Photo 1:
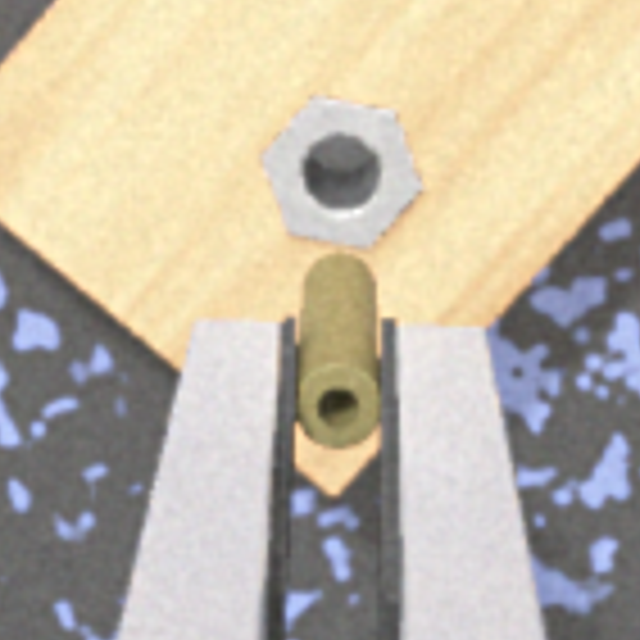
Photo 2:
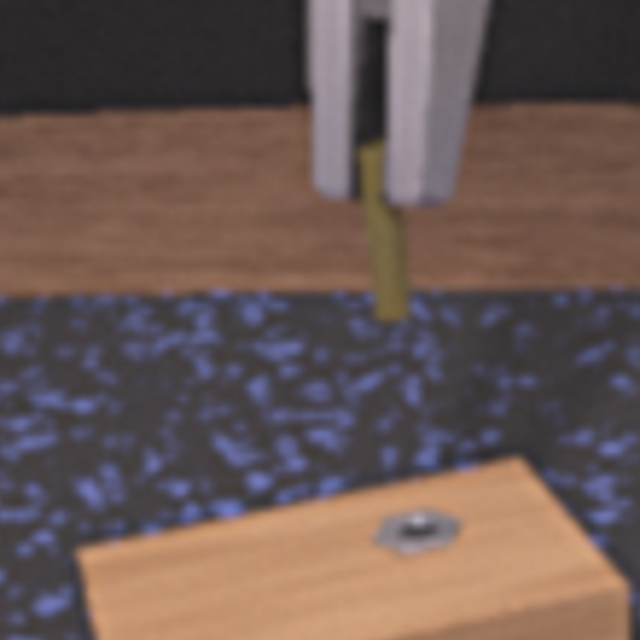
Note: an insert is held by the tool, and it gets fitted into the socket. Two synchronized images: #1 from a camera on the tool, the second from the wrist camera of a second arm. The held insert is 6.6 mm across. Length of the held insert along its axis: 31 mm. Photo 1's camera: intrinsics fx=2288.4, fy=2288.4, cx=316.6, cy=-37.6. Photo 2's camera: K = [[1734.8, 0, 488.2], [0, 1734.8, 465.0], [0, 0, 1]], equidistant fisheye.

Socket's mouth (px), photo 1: (341, 175)
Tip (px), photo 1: (339, 288)
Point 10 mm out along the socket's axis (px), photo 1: (341, 198)
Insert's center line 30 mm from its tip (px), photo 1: (338, 404)
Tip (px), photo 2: (393, 314)
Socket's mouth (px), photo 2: (416, 528)
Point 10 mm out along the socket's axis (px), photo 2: (411, 479)
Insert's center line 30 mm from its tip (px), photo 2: (377, 151)
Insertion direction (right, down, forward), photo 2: [0.08, 0.90, 0.42]
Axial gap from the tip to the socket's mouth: 42.5 mm
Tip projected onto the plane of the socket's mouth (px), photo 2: (416, 527)
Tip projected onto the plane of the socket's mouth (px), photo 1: (342, 175)
